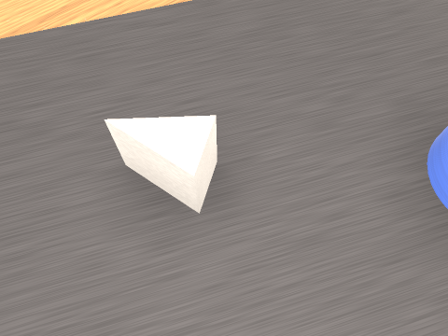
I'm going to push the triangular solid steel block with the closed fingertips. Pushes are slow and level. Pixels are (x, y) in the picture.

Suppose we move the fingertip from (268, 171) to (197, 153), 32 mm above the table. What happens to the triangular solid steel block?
It slides along with almost no turn.
